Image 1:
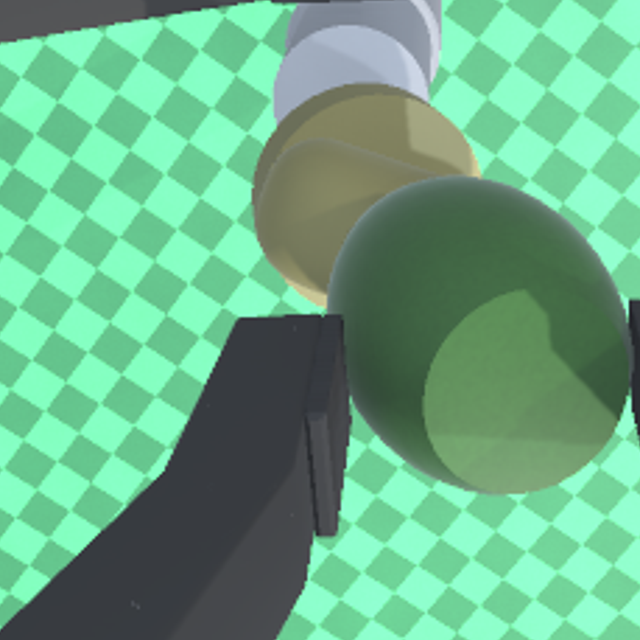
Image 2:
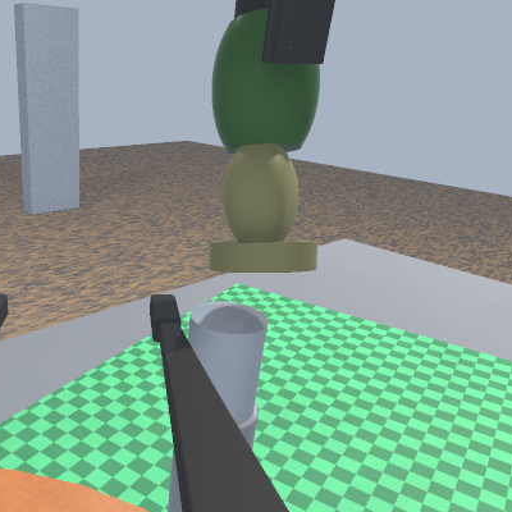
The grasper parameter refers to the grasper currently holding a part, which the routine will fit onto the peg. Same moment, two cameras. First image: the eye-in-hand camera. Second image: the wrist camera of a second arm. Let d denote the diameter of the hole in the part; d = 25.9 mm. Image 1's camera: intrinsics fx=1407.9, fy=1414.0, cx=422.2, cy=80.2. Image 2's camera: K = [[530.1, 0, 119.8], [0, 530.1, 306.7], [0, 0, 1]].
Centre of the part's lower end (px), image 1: (360, 190)
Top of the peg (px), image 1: (350, 101)
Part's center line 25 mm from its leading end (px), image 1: (406, 244)
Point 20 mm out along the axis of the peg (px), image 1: (340, 143)
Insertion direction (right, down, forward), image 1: [0.02, -0.27, 0.96]
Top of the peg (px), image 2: (228, 316)
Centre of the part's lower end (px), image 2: (261, 269)
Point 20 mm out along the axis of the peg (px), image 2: (236, 256)
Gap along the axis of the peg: 15.4 mm
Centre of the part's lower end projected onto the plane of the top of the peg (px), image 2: (254, 314)
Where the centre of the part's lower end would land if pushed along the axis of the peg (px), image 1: (366, 155)

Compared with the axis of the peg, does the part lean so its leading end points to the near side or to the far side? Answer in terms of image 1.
Far side

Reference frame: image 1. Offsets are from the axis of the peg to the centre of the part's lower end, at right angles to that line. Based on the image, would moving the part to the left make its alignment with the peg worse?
No

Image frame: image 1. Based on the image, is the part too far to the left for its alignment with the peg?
No

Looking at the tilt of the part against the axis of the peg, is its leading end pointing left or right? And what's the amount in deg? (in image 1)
16 degrees left

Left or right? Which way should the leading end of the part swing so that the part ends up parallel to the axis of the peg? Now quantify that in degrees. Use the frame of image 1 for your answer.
16 degrees right

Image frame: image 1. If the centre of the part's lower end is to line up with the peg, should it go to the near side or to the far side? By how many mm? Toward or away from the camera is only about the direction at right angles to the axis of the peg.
7.9 mm to the near side

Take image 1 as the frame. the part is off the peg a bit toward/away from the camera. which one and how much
away, 7.9 mm

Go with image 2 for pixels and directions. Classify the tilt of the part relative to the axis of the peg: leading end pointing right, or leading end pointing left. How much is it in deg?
7 degrees right

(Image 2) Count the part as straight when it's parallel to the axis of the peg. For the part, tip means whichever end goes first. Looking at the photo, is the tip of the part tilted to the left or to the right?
To the right.
